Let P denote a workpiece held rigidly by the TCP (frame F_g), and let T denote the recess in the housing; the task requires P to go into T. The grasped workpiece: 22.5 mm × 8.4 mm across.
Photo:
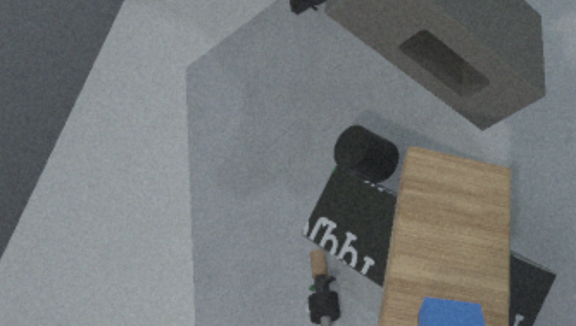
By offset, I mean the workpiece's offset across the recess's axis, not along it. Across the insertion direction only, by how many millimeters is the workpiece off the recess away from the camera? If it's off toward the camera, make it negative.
+4 mm
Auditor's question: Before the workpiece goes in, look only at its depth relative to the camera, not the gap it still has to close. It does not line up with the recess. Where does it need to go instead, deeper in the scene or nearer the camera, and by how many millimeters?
Nearer the camera, 4 mm
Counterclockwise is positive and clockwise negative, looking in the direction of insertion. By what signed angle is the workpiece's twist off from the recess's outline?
+33°
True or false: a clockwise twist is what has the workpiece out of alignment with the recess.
False
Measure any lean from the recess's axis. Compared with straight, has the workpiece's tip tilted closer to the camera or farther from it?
Farther from the camera.
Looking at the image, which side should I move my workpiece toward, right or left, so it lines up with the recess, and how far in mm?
Left, 4 mm
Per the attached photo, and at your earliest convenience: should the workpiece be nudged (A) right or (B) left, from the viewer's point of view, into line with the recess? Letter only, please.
B
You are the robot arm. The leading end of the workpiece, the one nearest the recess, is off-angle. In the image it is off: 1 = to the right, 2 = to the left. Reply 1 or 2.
1
